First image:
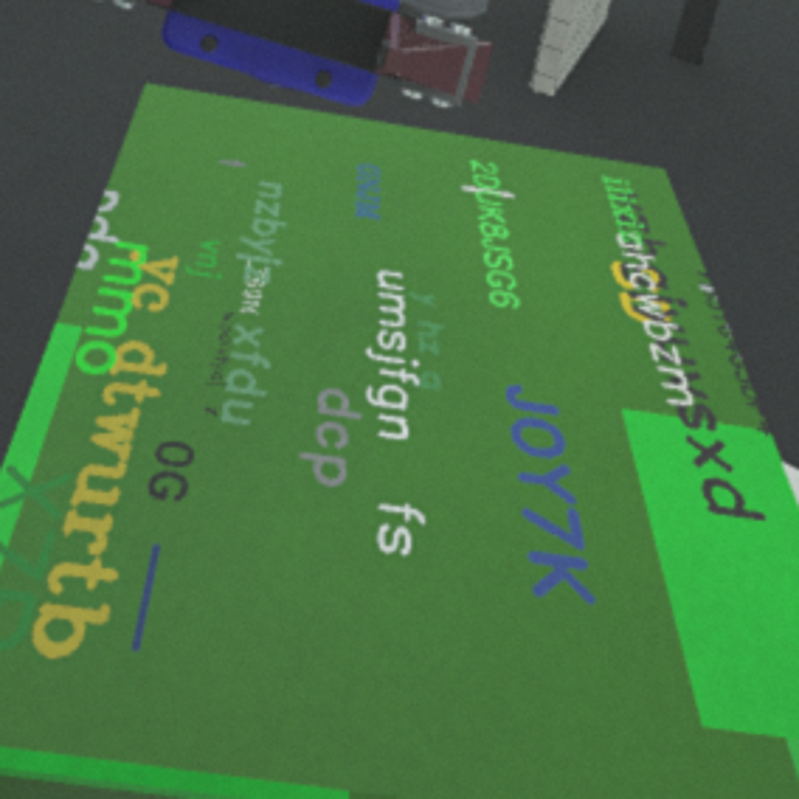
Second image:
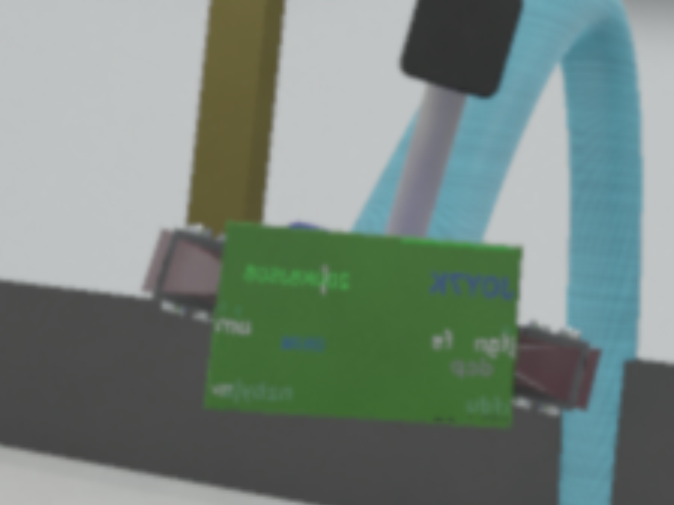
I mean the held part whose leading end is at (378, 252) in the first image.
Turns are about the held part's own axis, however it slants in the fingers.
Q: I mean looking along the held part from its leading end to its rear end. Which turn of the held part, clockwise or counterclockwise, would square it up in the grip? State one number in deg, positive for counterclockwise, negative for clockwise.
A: -11
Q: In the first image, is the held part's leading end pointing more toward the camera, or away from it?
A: away
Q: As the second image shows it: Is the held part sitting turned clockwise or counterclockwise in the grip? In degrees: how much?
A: counterclockwise, 11 deg
